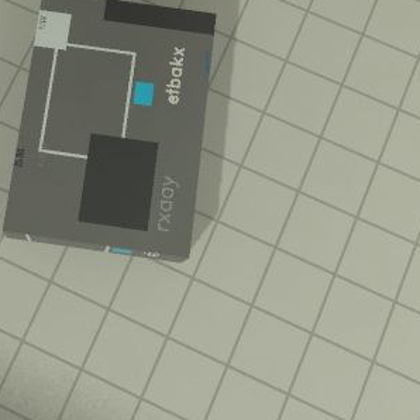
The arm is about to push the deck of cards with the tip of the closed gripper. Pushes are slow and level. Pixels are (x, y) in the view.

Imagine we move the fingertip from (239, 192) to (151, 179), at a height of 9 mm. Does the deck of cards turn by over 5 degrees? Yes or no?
Yes
